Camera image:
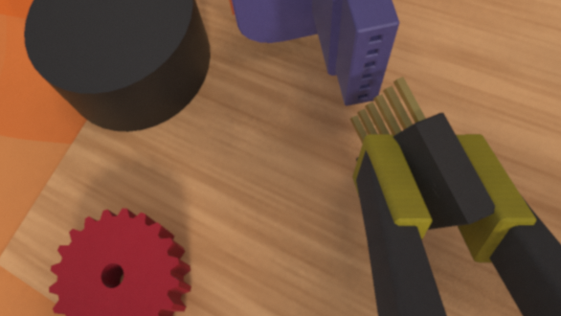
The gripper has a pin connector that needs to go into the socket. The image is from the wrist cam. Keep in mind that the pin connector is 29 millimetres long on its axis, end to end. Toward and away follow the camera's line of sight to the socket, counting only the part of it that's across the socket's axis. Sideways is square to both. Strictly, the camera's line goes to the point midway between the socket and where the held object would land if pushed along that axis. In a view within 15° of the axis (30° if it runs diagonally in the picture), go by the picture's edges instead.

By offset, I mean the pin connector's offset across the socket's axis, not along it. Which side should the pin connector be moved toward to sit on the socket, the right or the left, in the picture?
right
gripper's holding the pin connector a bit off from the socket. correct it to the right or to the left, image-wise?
to the right
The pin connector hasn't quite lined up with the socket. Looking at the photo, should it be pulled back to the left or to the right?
It should be pulled back to the right.
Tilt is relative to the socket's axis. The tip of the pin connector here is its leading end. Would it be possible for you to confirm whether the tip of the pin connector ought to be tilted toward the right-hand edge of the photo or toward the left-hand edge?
It ought to be tilted toward the right-hand edge.
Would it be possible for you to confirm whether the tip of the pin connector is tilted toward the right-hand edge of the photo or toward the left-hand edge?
It is tilted toward the left-hand edge.
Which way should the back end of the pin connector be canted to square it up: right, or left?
It should be canted left.
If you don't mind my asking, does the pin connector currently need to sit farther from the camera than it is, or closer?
closer
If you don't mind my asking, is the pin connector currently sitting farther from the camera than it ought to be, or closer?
farther
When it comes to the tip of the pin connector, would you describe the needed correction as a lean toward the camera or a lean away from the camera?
Away
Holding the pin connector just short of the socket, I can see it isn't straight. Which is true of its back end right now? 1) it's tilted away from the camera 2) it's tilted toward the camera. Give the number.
1
